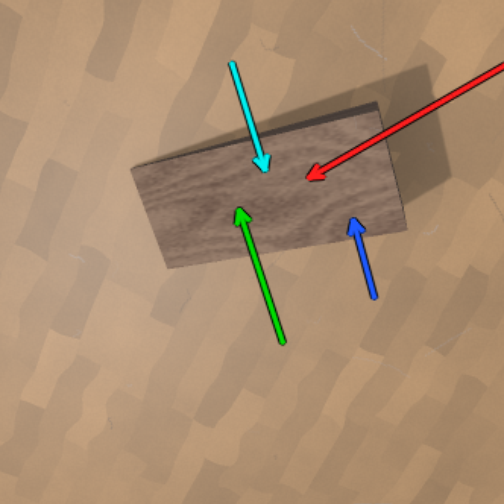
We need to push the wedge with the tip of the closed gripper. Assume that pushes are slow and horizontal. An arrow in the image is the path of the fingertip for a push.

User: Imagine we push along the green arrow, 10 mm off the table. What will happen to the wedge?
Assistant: It slides, and turns clockwise by about 30° (seen from above).
